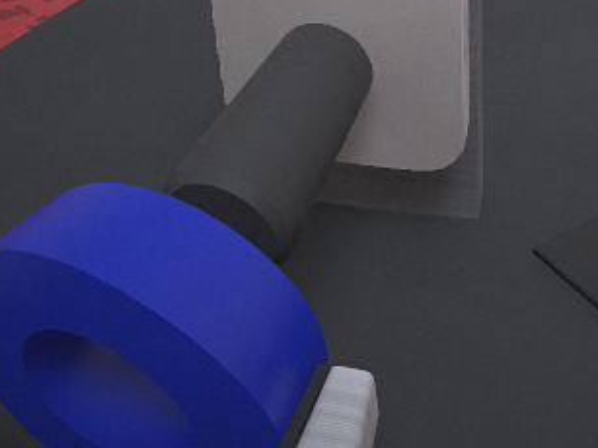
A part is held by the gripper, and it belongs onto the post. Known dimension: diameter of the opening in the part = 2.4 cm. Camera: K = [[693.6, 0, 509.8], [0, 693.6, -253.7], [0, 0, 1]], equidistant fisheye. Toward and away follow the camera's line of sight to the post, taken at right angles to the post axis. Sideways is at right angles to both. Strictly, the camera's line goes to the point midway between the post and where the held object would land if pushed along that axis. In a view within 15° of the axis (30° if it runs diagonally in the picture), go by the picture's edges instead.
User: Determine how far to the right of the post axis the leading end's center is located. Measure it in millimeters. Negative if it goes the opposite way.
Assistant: +0.8
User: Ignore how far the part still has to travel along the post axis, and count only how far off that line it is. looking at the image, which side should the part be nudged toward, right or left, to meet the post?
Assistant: left
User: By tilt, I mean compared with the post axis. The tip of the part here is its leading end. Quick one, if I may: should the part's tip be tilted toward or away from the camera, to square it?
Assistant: Toward
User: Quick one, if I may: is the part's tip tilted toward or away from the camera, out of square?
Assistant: Away
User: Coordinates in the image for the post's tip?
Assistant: (221, 229)
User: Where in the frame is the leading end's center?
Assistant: (170, 318)
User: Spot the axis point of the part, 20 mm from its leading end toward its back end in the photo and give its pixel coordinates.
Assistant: (107, 400)
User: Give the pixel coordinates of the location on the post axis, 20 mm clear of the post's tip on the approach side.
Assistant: (169, 309)
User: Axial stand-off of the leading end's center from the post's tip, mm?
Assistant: 21.0 mm
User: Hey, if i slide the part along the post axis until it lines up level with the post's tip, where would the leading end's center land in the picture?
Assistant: (224, 233)
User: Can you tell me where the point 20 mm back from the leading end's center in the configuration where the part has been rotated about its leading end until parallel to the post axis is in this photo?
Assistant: (109, 415)
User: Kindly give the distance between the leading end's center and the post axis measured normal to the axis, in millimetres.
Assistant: 1.0 mm
